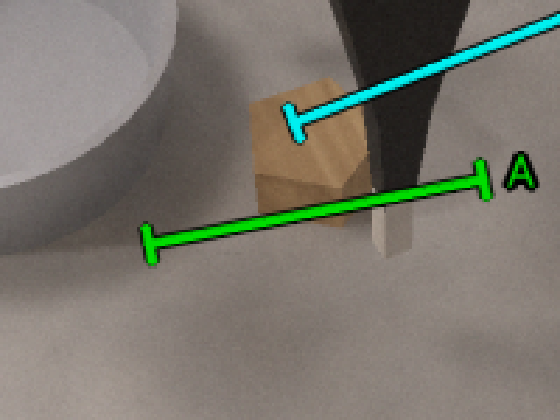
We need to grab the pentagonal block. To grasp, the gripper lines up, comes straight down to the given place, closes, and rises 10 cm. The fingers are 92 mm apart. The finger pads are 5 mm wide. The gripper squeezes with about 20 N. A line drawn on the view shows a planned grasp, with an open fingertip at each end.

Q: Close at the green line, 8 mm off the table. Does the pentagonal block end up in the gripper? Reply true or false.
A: false
